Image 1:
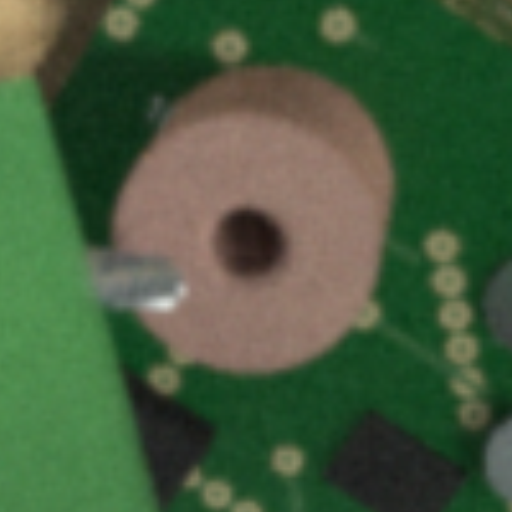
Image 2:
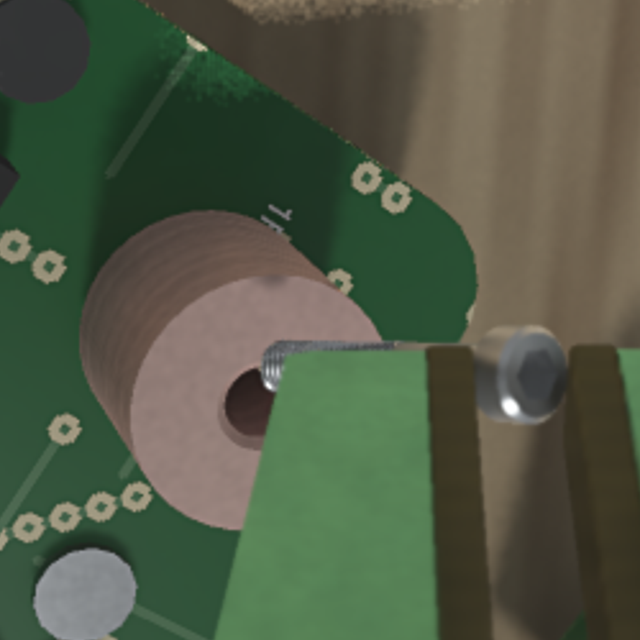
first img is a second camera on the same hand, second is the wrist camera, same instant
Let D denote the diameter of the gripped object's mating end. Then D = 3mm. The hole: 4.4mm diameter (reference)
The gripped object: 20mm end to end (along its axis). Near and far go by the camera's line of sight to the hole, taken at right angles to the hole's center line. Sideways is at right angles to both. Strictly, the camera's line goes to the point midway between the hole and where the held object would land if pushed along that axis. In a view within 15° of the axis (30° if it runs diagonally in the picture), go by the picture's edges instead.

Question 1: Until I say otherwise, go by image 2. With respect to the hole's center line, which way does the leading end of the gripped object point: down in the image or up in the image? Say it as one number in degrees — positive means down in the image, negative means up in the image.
15

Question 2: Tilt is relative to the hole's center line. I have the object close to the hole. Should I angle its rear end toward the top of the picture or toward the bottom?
Bottom

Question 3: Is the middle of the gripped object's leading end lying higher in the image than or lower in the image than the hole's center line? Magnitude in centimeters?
higher, 0.42 cm

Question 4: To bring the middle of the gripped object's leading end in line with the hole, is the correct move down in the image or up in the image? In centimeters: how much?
down, 0.42 cm

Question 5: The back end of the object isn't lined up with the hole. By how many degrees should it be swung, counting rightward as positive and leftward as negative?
-21°

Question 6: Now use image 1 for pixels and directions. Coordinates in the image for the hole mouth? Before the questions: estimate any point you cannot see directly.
x=245, y=246

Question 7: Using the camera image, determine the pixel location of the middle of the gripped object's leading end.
x=161, y=283

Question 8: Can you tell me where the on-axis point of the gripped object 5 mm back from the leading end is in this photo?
x=121, y=279

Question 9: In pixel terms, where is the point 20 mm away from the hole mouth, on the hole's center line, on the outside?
x=191, y=370

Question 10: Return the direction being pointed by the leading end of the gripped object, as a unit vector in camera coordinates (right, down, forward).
[0.58, 0.05, 0.81]

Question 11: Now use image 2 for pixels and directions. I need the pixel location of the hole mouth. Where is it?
x=263, y=405

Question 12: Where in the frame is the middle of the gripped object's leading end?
x=280, y=366

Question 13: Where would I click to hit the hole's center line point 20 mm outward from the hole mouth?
x=386, y=552

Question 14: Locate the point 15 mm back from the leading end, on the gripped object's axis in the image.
x=466, y=372

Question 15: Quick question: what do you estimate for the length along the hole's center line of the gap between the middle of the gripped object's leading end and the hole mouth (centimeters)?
0.48 cm

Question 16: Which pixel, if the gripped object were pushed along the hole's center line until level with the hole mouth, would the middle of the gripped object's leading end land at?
x=254, y=337

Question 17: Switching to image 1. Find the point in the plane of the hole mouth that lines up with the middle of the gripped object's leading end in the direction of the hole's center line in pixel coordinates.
x=175, y=256

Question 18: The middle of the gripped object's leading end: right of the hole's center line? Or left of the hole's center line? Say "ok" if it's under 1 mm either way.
left
